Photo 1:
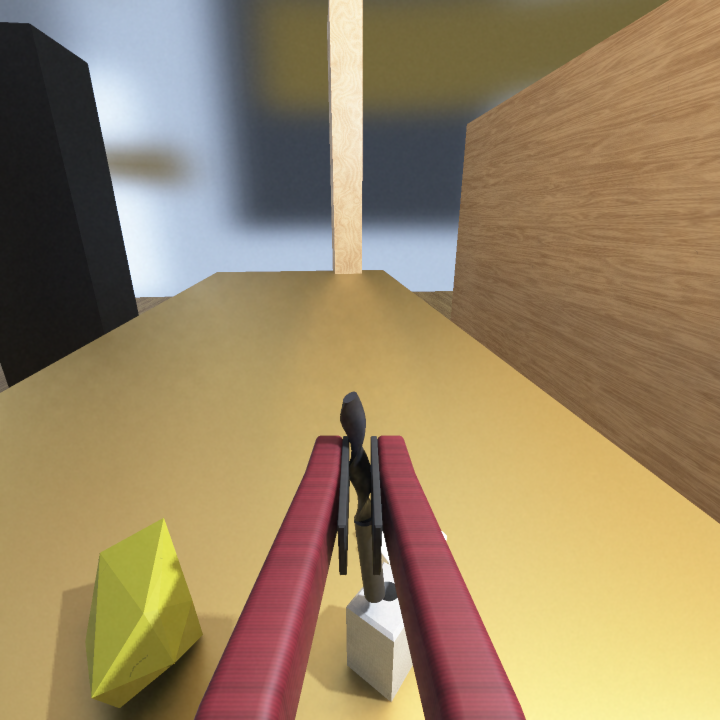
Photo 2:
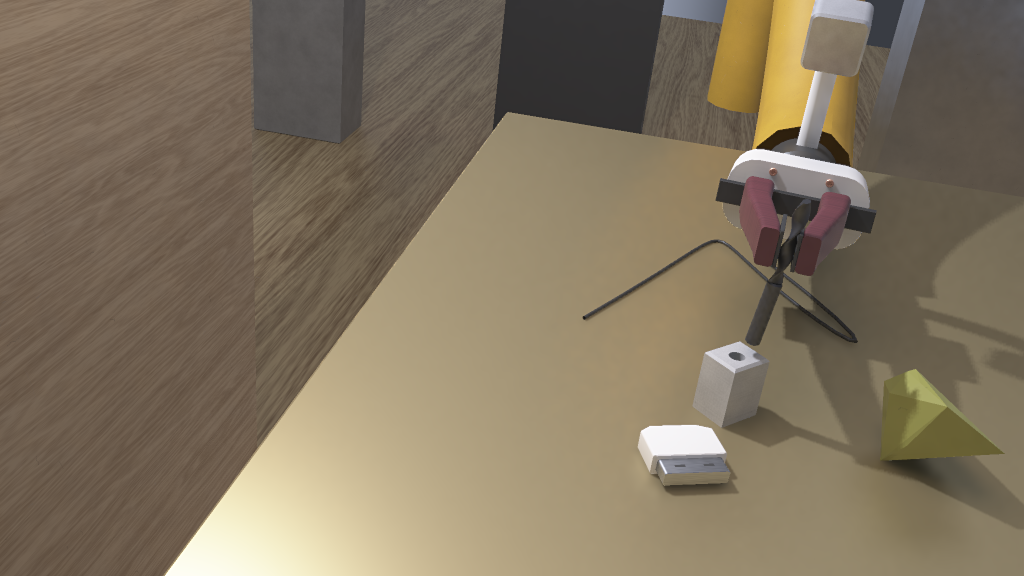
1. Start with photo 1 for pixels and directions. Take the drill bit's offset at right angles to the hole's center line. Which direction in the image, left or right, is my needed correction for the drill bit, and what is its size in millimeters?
Right, 5.4 mm
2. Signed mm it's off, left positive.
5.4 mm
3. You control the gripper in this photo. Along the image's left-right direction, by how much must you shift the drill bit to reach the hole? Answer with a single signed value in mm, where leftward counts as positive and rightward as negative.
-5.4 mm
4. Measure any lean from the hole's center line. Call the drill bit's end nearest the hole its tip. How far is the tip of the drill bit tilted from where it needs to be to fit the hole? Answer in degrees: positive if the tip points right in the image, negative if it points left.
+6°
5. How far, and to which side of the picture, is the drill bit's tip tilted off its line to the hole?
6° to the right
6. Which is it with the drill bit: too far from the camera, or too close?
Too close to the camera, 7.5 mm.
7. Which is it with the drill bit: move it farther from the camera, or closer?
Move it farther from the camera, 7.5 mm.
